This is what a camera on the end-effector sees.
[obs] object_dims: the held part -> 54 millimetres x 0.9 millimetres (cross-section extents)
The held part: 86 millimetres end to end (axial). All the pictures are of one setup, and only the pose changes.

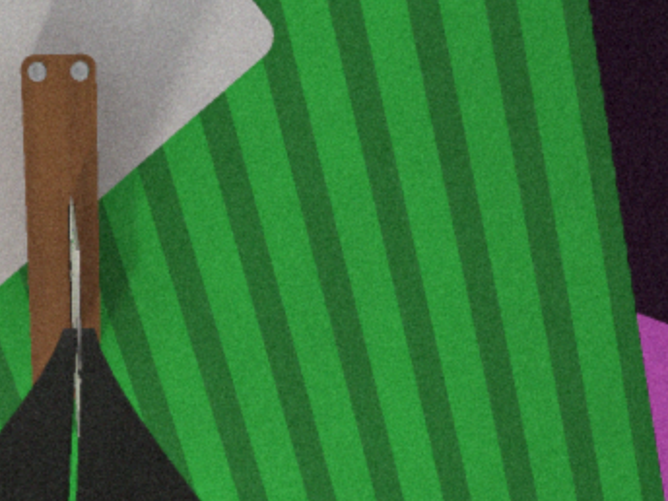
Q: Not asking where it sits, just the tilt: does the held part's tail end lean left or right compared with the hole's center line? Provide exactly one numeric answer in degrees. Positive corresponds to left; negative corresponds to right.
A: 0
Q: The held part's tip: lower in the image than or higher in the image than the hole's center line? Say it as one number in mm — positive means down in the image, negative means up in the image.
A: -3.3
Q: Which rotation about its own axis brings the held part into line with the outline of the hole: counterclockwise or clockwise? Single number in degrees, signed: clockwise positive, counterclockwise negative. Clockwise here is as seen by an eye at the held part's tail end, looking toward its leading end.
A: 0
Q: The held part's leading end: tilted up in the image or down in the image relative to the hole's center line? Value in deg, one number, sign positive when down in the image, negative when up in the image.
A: 0
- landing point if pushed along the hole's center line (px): [72, 273]
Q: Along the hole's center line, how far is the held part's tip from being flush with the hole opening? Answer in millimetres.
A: Can't tell exactly when looking along the axis: roughly 0 to 17 mm. A side view would settle it.

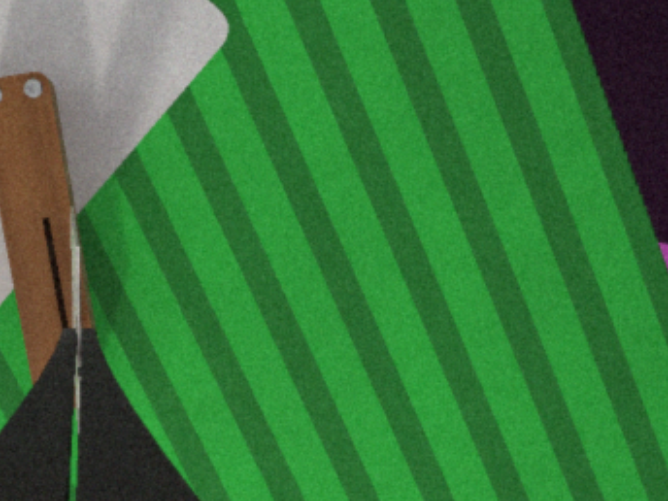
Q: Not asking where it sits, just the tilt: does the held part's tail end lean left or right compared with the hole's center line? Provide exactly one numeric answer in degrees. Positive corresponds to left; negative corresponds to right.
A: -3
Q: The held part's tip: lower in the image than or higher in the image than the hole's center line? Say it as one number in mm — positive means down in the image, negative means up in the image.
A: -5.1
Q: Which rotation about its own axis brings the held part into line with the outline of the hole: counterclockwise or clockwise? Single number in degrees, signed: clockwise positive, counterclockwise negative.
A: -9
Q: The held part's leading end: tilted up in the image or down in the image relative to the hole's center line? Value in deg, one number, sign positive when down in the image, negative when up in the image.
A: +1
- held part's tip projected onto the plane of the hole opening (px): [73, 280]
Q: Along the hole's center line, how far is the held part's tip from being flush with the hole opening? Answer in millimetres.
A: Can't tell exactly when looking along the axis: roughly 0 to 21 mm. A side view would settle it.

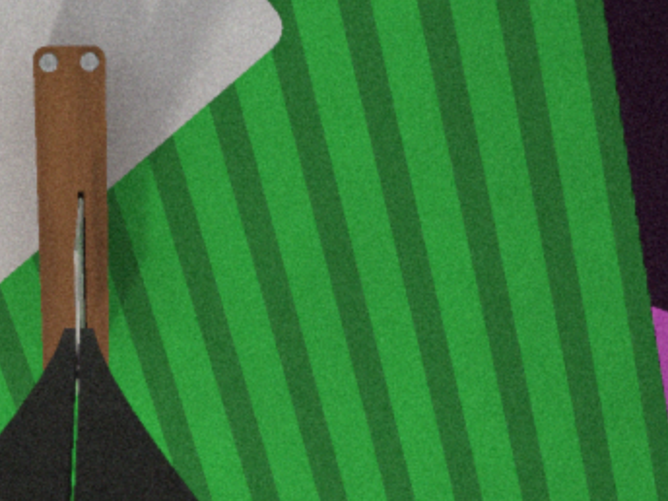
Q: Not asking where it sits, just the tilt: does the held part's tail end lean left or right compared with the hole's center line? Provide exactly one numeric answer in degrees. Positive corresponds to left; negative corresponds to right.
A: 0
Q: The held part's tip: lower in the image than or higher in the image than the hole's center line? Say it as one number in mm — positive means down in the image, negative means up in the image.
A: 0.0
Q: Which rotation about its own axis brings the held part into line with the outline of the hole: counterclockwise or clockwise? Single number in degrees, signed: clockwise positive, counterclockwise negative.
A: 0
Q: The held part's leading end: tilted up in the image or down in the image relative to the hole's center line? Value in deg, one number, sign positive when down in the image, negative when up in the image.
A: 0
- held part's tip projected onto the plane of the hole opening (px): [82, 266]
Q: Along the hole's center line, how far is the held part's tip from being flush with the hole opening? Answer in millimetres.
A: Can't tell exactly when looking along the axis: roughly 1 to 27 mm. A side view would settle it.

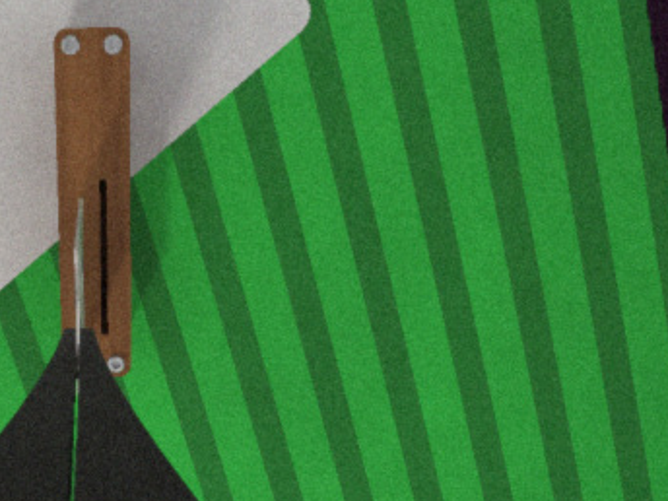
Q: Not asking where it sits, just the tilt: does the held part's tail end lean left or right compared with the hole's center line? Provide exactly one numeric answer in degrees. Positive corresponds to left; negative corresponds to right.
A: 0
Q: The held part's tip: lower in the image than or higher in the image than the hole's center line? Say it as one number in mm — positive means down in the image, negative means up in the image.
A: +5.0
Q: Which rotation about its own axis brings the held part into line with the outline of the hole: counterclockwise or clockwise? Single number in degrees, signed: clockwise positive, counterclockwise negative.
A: 0
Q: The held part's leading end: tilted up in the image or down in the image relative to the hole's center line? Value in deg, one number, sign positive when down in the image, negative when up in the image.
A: 0
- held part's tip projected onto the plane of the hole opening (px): [82, 272]
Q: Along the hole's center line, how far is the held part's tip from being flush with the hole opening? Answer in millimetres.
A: Can't tell exactly when looking along the axis: roughly 0 to 17 mm. A side view would settle it.

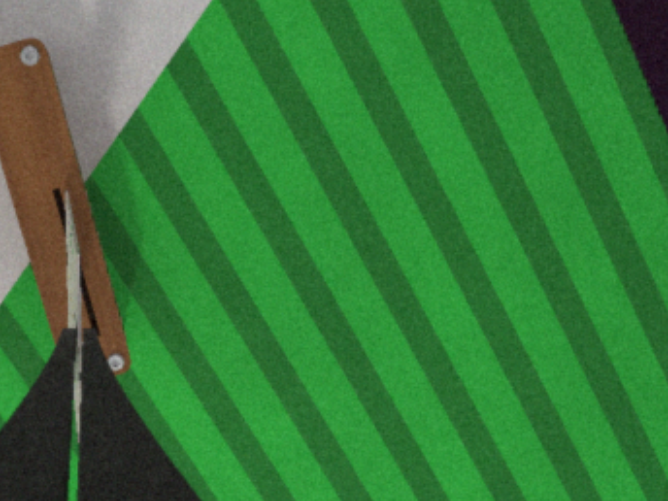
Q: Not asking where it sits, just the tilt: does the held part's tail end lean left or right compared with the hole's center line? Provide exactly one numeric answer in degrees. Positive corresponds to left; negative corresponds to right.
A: -2
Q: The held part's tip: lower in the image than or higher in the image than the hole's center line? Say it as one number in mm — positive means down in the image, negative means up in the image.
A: +0.4
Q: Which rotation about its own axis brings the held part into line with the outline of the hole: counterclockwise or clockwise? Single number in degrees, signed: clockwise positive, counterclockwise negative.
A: -14
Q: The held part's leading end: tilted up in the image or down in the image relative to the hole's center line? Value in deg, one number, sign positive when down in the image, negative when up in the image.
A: -1
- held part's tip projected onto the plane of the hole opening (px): [68, 265]
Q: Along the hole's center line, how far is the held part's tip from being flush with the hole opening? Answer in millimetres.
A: Can't tell exactly when looking along the axis: roughly 0 to 18 mm. A side view would settle it.

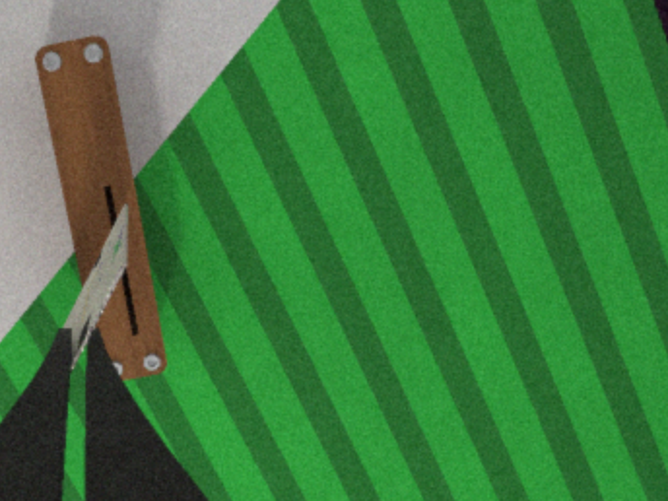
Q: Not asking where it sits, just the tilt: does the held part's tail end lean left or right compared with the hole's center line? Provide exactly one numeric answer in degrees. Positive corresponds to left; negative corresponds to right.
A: +3
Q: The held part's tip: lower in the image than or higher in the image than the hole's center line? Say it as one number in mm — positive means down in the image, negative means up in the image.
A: +2.3
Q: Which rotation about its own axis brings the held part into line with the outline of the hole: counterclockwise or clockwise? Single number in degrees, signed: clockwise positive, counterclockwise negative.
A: -37
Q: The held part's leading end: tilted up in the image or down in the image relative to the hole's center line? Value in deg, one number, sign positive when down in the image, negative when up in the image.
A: 0
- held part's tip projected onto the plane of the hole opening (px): [92, 268]
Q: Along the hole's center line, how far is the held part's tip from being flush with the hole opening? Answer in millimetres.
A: Can't tell exactly when looking along the axis: roughly 0 to 20 mm. A side view would settle it.

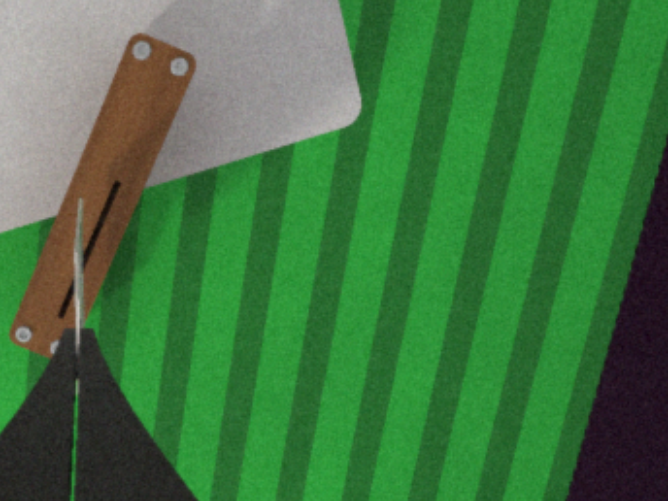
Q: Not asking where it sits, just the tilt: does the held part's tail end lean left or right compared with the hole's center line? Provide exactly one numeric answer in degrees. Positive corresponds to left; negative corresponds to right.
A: -2
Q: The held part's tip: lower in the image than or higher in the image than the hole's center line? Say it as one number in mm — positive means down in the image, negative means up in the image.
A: +5.4
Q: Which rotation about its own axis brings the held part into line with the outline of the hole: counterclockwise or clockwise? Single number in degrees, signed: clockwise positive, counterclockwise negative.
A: +24
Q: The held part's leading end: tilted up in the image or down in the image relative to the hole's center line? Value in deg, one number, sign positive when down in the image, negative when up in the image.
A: 0
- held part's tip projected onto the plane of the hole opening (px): [83, 265]
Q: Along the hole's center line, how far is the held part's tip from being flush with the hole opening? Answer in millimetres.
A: Can't tell exactly when looking along the axis: roughly 2 to 28 mm. A side view would settle it.

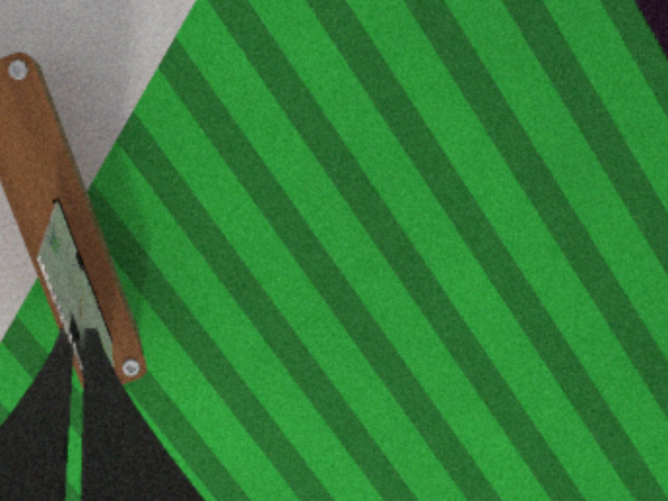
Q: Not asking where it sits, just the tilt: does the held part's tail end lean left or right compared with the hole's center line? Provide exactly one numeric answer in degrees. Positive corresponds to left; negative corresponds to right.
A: 0
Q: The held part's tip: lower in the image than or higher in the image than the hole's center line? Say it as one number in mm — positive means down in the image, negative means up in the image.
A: +0.1
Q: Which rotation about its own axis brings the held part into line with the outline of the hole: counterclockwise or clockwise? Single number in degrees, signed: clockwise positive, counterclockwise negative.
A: 0
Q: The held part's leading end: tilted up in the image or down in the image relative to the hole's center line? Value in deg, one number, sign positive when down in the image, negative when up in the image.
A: 0
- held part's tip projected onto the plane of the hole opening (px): [83, 273]
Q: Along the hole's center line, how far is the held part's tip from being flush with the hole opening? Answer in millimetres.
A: Can't tell exactly when looking along the axis: roughly 0 to 17 mm. A side view would settle it.
